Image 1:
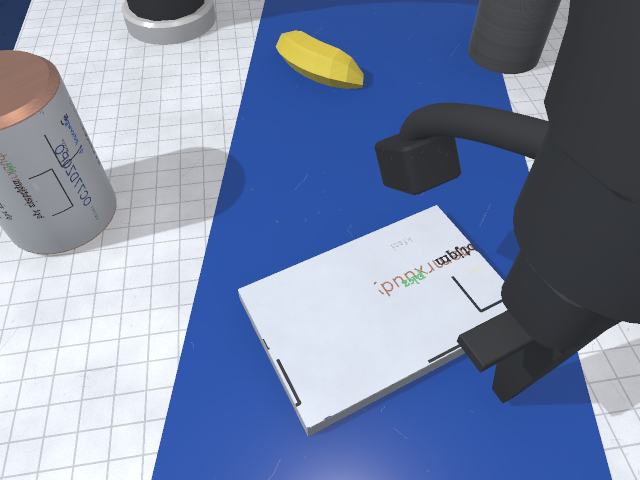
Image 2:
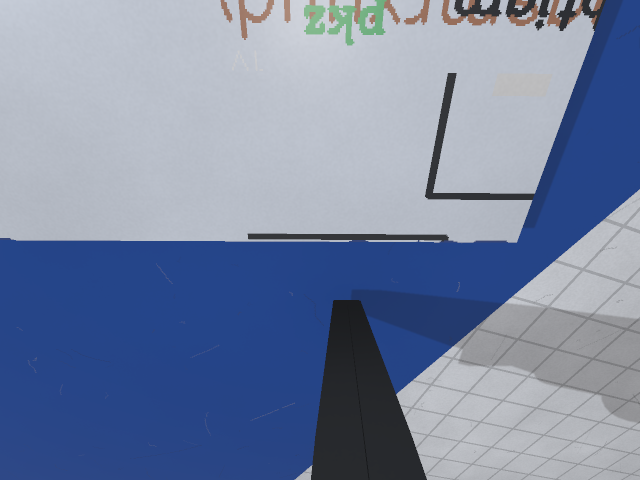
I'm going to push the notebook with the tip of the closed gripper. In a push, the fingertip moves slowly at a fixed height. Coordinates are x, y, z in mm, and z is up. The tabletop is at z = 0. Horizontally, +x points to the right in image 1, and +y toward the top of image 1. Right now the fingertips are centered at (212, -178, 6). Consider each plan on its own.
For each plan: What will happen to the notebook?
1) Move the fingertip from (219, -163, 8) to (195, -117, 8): It slides, and turns counterclockwise by about 15° (seen from above).
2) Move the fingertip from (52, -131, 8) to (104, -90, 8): It slides, and turns clockwise by about 20° (seen from above).
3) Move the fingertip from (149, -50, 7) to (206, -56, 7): It slides, and turns clockwise by about 10° (seen from above).
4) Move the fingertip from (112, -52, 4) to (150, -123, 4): It slides along with almost no turn.
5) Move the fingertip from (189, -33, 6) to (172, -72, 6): It slides, and turns clockwise by about 10° (seen from above).
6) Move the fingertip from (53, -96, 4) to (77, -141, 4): It slides, and turns counterclockwise by about 15° (seen from above).
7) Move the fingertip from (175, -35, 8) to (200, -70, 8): It slides, and turns clockwise by about 15° (seen from above).
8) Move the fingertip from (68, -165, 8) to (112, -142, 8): It slides along with almost no turn.
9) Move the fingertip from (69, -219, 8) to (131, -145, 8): It slides along with almost no turn.
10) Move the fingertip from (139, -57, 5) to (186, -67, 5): It slides, and turns clockwise by about 10° (seen from above).
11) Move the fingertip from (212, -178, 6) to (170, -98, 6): It slides, and turns counterclockwise by about 30° (seen from above).
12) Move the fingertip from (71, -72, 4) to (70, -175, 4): It slides, and turns counterclockwise by about 30° (seen from above).
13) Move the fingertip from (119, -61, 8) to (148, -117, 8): It slides along with almost no turn.
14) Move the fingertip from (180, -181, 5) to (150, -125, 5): It slides along with almost no turn.
